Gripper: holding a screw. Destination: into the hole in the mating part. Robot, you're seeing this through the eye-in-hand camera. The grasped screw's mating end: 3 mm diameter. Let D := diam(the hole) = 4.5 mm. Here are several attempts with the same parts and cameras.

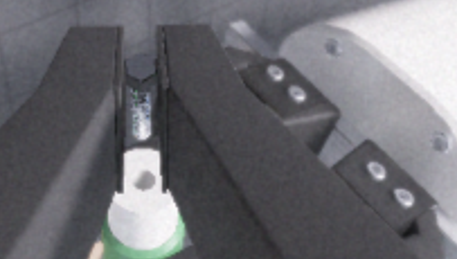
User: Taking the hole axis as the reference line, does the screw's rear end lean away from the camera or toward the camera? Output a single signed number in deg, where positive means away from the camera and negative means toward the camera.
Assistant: -9

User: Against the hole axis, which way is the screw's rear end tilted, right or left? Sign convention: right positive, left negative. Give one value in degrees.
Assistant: -1

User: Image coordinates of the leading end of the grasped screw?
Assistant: [141, 131]

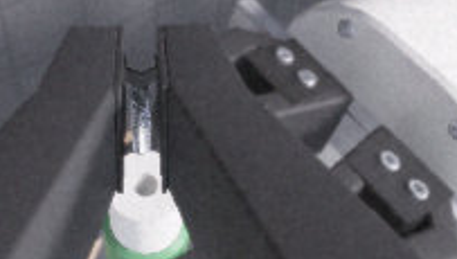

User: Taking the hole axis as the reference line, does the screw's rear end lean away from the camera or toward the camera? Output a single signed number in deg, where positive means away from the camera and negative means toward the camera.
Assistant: 8

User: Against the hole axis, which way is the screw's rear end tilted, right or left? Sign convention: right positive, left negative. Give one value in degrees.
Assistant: 0

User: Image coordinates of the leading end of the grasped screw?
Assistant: [141, 149]

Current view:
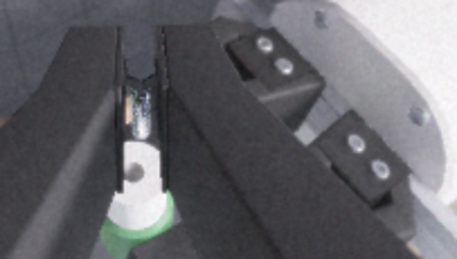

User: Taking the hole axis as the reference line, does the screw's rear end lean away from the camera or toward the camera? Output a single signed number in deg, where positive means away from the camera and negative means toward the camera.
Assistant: 0

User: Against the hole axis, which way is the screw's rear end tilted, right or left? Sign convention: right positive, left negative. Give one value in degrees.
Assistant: 0

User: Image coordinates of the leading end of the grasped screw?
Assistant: [140, 131]

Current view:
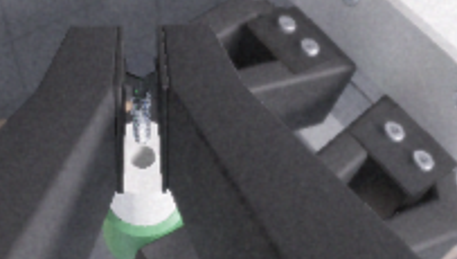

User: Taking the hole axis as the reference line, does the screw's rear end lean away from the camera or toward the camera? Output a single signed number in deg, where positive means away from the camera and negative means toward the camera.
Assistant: 2

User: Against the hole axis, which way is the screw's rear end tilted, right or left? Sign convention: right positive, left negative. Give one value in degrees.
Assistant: 0

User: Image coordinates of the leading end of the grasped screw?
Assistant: [141, 137]

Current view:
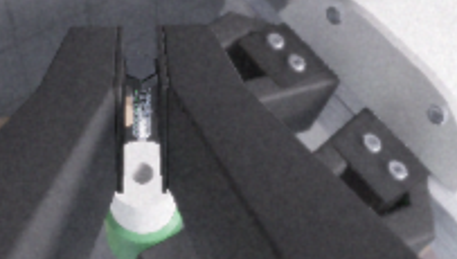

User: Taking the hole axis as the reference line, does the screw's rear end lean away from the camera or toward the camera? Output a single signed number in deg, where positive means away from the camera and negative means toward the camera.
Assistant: 0

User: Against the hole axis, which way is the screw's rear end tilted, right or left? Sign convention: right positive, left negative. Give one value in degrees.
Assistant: 0

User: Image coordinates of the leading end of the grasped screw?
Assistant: [141, 131]

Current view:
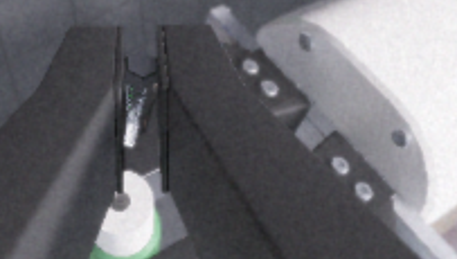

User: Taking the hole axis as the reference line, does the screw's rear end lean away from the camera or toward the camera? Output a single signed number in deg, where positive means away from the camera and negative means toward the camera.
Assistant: 5

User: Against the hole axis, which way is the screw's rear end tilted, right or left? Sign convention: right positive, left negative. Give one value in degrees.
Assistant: 8

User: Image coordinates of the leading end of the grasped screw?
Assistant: [126, 139]

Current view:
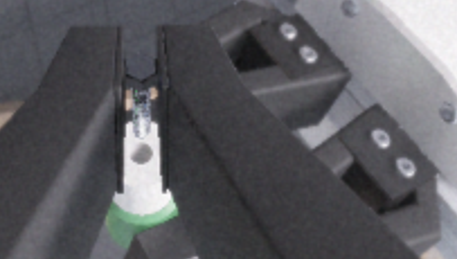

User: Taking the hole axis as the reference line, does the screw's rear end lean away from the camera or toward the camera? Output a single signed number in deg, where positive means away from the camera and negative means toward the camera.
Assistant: 0

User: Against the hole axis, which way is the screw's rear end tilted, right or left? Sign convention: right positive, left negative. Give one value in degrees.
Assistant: 0

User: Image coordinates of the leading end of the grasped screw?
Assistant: [141, 131]

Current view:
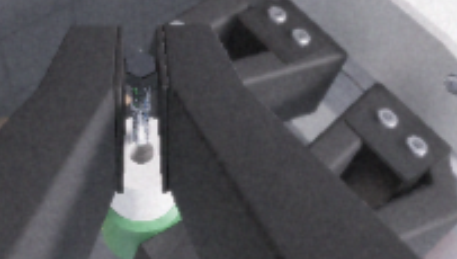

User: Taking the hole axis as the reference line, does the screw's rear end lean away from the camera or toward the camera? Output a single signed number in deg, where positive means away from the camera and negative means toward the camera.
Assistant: 3

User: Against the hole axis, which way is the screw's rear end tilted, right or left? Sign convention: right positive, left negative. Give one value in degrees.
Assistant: 0

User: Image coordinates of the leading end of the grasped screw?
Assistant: [140, 138]
